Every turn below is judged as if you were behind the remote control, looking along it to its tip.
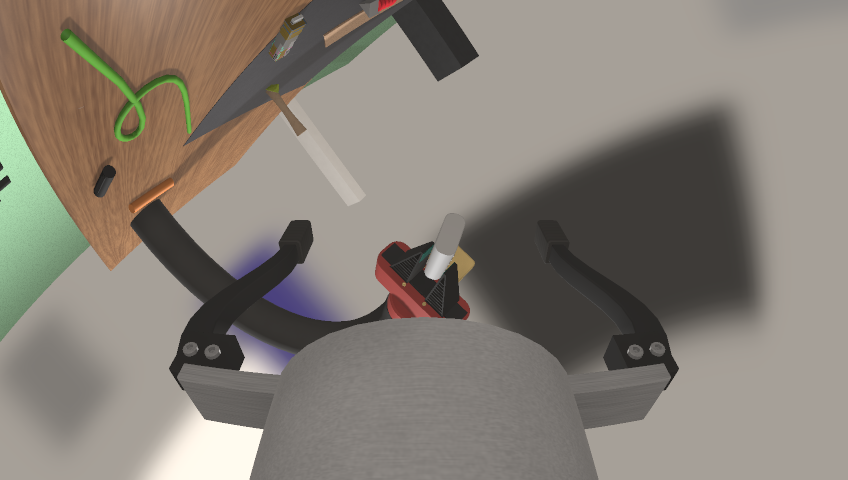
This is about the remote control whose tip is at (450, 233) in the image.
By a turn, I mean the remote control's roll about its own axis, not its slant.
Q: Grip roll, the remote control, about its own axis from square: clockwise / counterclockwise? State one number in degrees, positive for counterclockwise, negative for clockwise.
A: -24
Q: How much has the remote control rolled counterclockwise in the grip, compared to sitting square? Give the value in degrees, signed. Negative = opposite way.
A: -24
